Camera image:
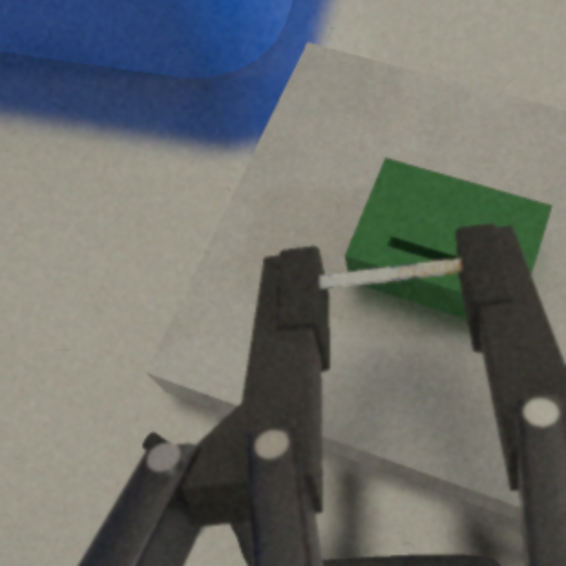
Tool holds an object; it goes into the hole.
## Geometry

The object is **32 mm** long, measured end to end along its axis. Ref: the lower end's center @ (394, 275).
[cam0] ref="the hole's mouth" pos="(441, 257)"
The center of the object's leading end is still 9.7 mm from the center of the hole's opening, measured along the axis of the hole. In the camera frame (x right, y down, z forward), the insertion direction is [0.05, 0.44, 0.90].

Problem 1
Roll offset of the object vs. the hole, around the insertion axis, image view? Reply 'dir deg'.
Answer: ccw 26
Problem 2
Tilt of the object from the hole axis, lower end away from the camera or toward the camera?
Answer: away
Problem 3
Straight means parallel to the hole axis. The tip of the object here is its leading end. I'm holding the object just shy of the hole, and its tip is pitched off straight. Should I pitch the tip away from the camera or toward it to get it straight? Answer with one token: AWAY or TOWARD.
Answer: TOWARD
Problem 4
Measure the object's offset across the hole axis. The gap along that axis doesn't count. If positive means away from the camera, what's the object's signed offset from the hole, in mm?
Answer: -9 mm
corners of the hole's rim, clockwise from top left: (390, 235), (497, 268), (493, 278), (386, 245)
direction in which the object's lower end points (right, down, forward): [0.04, 0.05, 1.00]
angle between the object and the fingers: 44°
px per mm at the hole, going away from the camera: 4.2
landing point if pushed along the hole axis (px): (395, 293)
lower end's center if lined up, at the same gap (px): (442, 237)
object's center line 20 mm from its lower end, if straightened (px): (391, 232)
